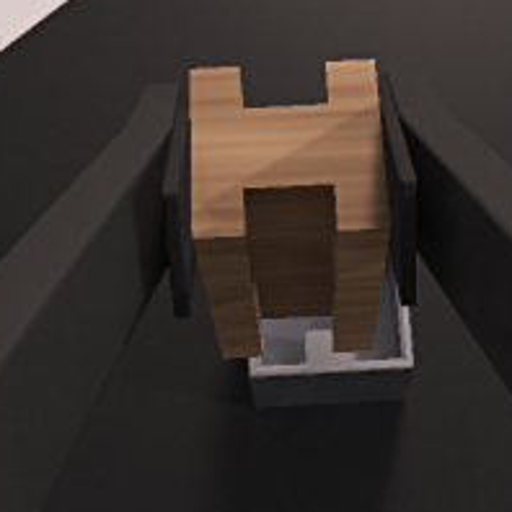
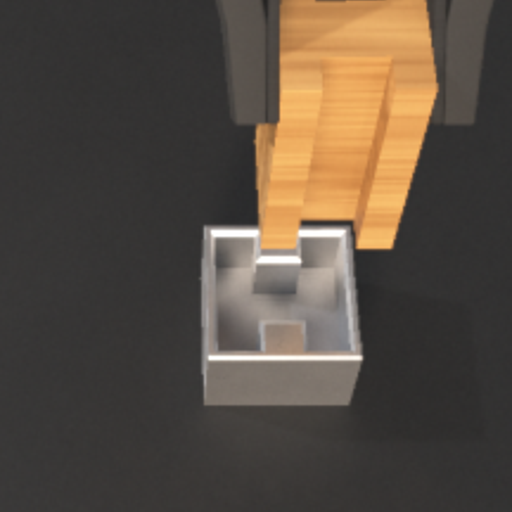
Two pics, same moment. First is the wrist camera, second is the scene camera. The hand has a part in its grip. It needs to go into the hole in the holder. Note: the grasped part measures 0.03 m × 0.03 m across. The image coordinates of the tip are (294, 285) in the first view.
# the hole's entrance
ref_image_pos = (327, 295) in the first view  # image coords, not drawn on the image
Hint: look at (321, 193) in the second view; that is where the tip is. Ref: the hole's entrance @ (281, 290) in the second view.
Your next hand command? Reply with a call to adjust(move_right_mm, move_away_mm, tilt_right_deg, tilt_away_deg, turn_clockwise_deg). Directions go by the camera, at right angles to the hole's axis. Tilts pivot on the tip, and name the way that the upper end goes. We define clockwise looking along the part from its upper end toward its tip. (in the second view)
adjust(-5.5, -10.4, 0, 0, 0)

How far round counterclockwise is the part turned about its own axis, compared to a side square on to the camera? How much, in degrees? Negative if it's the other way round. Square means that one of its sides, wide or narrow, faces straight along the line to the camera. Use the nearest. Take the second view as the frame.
13

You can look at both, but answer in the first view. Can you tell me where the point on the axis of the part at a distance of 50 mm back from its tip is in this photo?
(288, 180)

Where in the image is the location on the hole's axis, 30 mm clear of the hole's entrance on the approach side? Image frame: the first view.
(328, 246)

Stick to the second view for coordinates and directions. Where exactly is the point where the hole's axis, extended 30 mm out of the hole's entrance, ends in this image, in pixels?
(291, 230)

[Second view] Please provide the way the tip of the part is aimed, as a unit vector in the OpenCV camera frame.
[0.03, 0.52, 0.85]

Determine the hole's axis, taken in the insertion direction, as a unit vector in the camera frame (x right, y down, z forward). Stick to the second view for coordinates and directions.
[0.03, 0.52, 0.85]

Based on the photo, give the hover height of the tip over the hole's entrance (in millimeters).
31.6 mm

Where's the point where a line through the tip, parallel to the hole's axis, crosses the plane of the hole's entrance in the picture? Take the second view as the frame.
(309, 258)

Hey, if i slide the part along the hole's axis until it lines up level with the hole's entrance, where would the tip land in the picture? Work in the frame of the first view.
(296, 333)
